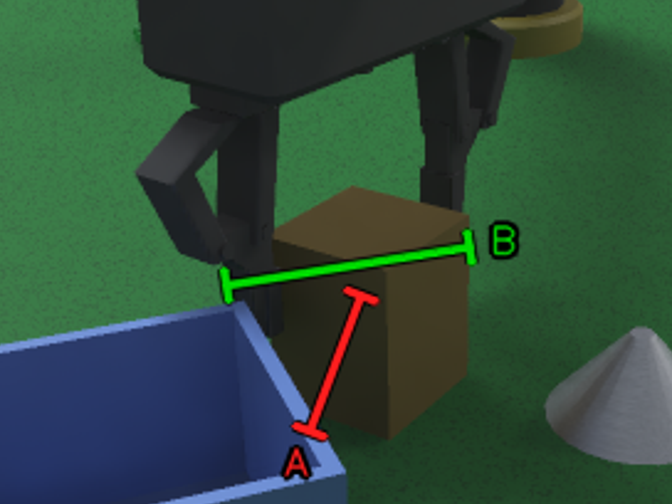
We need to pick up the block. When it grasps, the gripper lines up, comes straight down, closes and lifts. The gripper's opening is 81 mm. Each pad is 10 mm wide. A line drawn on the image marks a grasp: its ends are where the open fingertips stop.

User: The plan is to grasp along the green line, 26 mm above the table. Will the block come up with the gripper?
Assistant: No.
